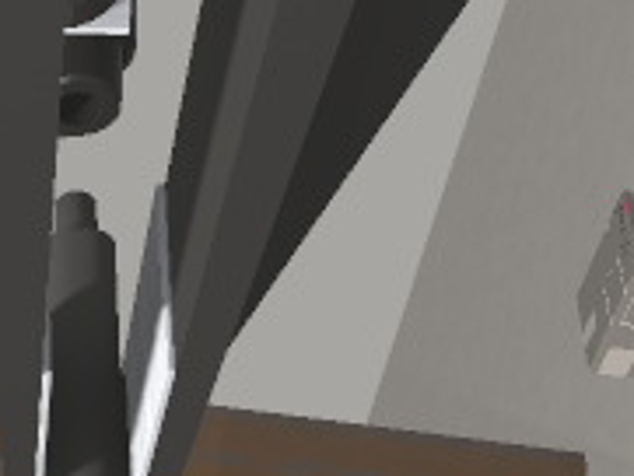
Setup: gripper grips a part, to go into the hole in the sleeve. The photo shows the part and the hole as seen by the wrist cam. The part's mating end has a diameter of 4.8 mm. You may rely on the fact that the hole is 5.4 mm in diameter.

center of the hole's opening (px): (77, 109)
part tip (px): (75, 203)
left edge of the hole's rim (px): (53, 109)
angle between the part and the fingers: 90°
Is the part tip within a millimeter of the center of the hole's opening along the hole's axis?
no
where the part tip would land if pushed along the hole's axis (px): (77, 120)
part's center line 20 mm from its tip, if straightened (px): (70, 366)
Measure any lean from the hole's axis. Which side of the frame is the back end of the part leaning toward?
Right
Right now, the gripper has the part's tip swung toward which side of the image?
Left
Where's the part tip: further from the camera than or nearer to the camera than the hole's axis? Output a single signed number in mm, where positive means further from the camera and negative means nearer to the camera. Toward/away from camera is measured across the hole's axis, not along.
2
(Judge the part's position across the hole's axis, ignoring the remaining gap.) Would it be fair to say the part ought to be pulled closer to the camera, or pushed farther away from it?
pulled
